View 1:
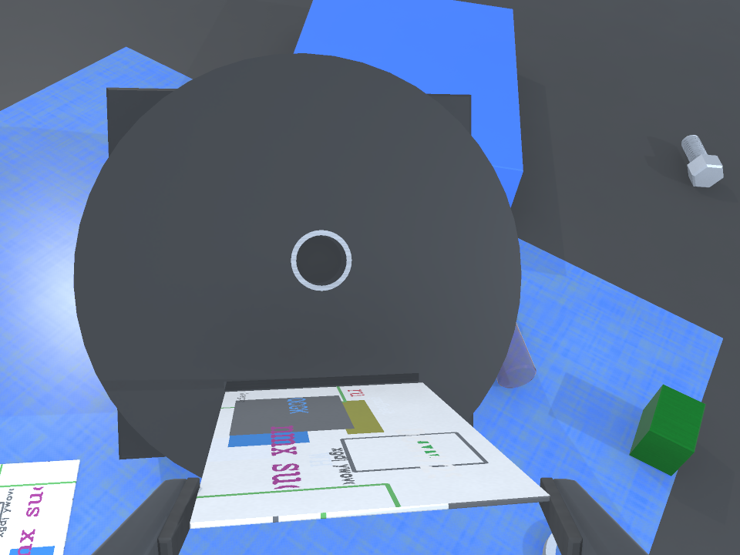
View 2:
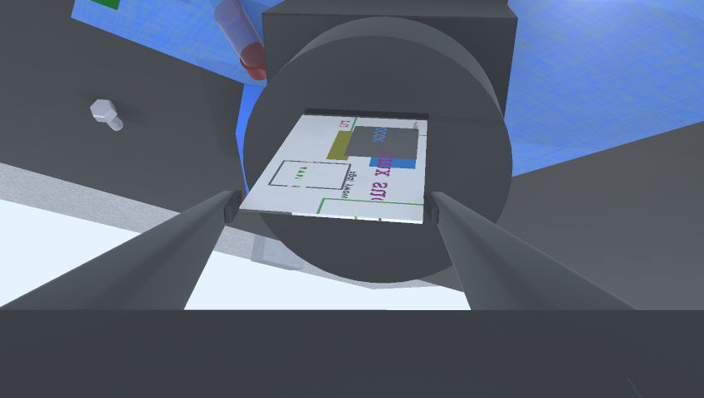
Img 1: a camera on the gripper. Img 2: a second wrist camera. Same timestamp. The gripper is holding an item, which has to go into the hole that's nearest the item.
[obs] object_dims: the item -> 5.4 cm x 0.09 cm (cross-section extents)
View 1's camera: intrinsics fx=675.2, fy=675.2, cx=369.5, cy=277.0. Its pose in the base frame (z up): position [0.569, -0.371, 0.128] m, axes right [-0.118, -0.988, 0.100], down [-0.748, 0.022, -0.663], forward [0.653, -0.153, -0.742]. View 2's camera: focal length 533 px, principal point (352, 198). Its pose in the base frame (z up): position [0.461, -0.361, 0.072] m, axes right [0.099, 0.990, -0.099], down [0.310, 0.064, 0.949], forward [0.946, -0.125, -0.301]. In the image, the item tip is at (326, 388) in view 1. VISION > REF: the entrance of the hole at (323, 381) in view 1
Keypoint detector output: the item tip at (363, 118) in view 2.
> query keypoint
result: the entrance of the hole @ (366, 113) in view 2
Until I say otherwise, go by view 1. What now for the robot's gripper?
It's lined up and straight, so push it straight in.
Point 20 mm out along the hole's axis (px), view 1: (330, 397)
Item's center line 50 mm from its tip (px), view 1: (348, 441)
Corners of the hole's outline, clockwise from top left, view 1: (224, 381), (419, 372), (419, 381), (224, 390)
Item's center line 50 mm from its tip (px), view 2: (346, 165)
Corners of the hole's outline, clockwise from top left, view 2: (304, 108), (429, 113), (429, 118), (304, 113)
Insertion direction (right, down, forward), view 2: [0.14, -0.46, 0.88]
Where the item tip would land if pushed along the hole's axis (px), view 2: (366, 112)
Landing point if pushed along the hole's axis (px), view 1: (323, 382)
